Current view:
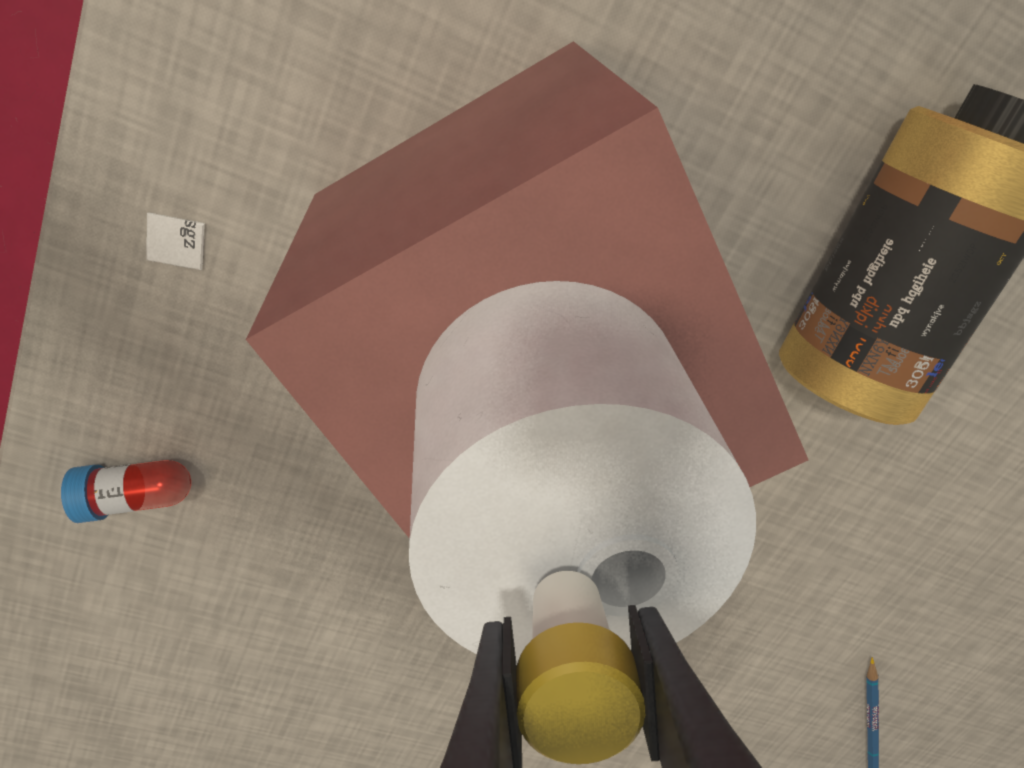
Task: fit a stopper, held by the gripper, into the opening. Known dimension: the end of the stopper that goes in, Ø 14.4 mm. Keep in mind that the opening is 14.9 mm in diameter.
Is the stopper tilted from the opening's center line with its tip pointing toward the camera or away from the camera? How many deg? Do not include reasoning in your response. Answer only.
away, 10 degrees

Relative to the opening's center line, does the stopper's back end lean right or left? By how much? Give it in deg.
left, 2 degrees

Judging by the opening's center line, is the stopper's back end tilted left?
yes

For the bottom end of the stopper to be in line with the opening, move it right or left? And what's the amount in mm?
right, 12.7 mm

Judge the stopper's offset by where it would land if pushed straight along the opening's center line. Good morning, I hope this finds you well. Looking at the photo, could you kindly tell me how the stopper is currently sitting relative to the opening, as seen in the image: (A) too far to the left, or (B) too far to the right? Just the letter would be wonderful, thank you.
A
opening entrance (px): (628, 579)
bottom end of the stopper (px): (566, 599)
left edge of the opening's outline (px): (591, 587)
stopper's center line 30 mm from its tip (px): (581, 713)
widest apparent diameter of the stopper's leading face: 66 px
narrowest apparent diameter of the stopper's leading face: 56 px
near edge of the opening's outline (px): (622, 551)
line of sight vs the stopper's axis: 35 degrees
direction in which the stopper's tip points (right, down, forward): [-0.01, -0.34, 0.94]
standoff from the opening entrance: 3.4 mm
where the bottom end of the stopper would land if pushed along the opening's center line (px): (563, 586)
